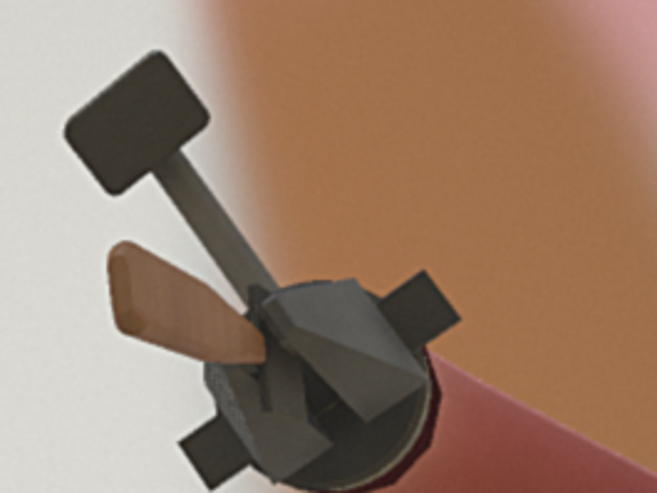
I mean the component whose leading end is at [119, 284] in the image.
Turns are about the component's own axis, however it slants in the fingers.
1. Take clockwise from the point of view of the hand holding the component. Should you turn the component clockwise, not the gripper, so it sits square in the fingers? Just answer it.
yes

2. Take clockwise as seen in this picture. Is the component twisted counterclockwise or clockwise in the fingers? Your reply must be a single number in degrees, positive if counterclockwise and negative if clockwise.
-27

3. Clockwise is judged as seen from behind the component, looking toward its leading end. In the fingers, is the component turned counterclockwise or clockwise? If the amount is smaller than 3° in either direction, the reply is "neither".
counterclockwise
